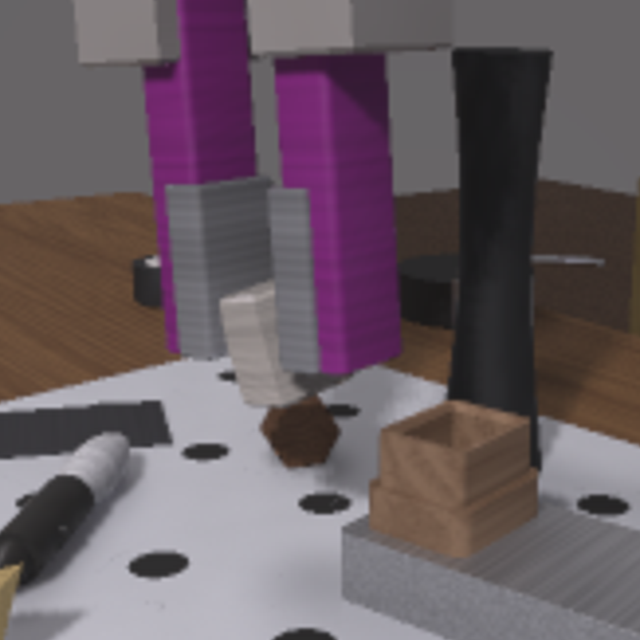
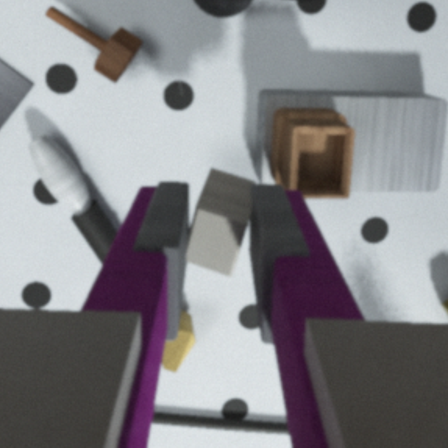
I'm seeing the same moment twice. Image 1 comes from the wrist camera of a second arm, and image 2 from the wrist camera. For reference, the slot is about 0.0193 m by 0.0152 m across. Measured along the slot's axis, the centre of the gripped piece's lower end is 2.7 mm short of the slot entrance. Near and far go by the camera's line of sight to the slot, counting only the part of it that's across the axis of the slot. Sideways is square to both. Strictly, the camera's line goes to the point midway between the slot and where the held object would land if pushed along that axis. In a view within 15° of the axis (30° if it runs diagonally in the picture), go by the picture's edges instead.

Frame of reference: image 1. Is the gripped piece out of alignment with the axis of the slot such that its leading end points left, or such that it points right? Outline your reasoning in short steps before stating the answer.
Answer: Leading end at (300, 392)
20 mm back along its center line: (274, 298)
If it were straight, that would be at (299, 297)
The difference has a component of 25.6 px left
At about 5.01 px/mm, that's 25.6 / 5.01 = 5.1 mm
Its rear end leans asin(5.1 / 20) = 15° that way, so its leading end points right
=> right

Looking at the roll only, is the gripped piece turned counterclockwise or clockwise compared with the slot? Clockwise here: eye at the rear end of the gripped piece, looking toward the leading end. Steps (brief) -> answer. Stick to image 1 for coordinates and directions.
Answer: Across its leading end, its midline runs from (267, 406) to (332, 379)
Matched to the slot, that would run from (272, 407) to (327, 379)
So it's rolled about 12° clockwise
=> clockwise

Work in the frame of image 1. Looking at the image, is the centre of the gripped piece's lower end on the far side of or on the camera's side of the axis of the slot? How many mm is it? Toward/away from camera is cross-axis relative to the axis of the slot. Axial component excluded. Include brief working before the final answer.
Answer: Image 1: leading end at (300, 392), slot at (456, 424)
Image 2: leading end at (226, 198), slot at (322, 163)
Let g be the gap along the axis, d the offset away from image 1's camera, and s the offset to the right in image 1
s ≈ -31.2 mm
In image 1 it looks 5.6 mm out along the axis: 0.94 g + 0.34 d + 0.02 s = 5.6
In image 2 it looks -12.2 mm out along the axis: 0.47 g - 0.88 d + 0.11 s = -12.2
Solving: g = 2.5 mm, d = 11.3 mm
=> 11.3 mm to the far side

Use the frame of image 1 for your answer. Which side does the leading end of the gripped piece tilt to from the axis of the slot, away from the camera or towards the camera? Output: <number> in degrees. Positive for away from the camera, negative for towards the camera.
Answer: -5

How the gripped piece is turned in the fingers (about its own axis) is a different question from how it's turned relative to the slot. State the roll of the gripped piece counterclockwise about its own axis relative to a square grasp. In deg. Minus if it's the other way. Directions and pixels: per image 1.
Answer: -13

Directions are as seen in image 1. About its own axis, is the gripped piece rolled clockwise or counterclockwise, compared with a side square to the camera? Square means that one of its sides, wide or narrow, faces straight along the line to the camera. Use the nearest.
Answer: counterclockwise
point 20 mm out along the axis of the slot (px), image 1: (458, 326)
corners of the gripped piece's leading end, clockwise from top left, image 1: (250, 405), (315, 378), (350, 379), (284, 408)
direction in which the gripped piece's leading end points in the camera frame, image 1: [0.24, 0.95, 0.17]
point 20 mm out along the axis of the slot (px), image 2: (347, 189)
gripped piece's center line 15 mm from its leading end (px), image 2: (218, 225)
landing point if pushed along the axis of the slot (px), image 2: (225, 194)
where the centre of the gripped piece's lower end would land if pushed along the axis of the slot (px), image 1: (300, 405)

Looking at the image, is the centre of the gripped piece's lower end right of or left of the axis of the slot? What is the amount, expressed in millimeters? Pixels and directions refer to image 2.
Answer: 32.3 mm left
